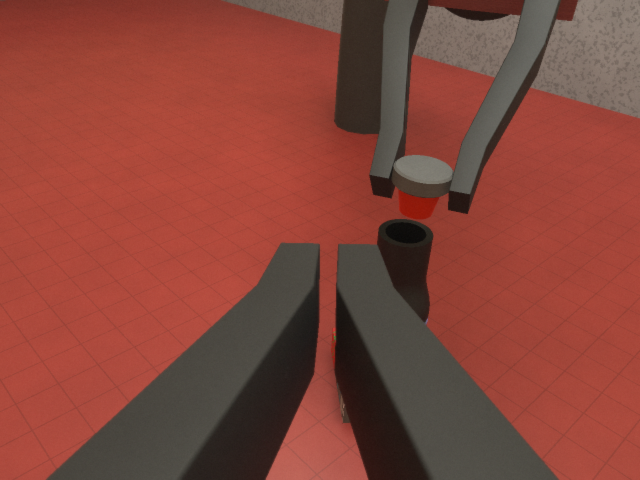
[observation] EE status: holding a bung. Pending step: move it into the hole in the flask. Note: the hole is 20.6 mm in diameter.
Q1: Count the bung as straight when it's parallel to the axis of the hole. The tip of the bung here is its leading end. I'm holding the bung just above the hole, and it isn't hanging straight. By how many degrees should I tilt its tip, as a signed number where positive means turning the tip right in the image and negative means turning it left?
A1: 3°

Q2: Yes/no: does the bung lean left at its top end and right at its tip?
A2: no

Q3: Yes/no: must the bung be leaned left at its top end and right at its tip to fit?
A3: yes

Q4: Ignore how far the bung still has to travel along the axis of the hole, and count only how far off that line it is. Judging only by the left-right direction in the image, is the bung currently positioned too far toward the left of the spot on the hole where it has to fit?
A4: No
